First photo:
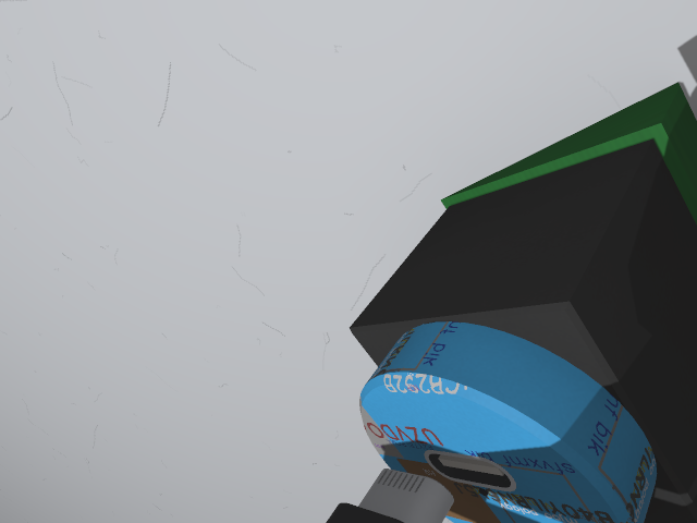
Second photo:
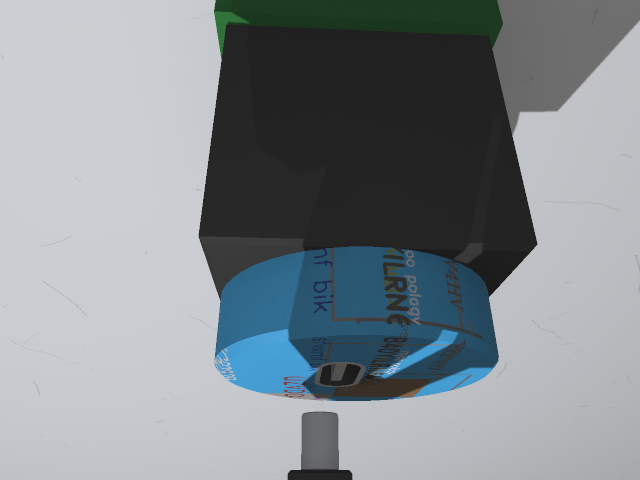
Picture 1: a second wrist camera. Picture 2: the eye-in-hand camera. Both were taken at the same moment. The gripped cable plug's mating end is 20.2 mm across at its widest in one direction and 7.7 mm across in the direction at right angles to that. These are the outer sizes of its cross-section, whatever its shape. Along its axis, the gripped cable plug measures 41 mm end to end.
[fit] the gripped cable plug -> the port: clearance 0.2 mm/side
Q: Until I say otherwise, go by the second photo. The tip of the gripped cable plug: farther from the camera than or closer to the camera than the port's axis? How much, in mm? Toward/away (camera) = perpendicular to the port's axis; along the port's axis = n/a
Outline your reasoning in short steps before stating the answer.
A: The second photo: tip at (320, 417), port at (339, 375)
The first photo: tip at (416, 484), port at (467, 469)
Let g be the gap along the axis, d the offset away from the second photo's camera, and s the offset to the right in the second photo
s ≈ -4.3 mm
In the second photo it looks 9.0 mm out along the axis: 0.97 g + 0.23 d = 9.0
In the first photo it looks -7.4 mm across the axis (right is positive): -0.64 d + 0.77 s = -7.4
Solving: g = 7.8 mm, d = 6.4 mm
Final answer: Farther, 6.4 mm
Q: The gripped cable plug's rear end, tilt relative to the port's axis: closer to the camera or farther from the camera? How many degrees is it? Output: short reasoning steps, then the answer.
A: If it were straight, the gripped cable plug would be seen about 81° from end-on
It's seen about 83° from end-on
Its rear end leans 83 - 81 = 2° farther from the camera, so its tip points closer to the camera
Final answer: Farther, 2 deg
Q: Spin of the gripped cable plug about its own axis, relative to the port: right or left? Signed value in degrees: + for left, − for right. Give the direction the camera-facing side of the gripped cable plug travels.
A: +3
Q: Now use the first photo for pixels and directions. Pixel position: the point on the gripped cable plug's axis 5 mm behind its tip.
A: (404, 504)
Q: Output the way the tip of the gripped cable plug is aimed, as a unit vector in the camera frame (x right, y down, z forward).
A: [0.58, -0.62, 0.53]
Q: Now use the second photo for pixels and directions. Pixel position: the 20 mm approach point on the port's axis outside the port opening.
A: (340, 476)
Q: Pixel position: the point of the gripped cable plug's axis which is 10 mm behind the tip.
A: (320, 466)
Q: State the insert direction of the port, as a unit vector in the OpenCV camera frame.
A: [0.00, -0.88, 0.48]
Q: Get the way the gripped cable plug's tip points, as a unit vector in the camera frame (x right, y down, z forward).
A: [0.00, -0.90, 0.44]
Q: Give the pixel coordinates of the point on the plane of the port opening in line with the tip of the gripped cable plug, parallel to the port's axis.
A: (320, 382)
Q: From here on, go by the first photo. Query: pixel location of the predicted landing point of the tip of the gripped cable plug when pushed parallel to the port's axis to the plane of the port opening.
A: (434, 454)
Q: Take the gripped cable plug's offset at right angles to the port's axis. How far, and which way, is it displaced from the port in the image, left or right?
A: 7.4 mm left
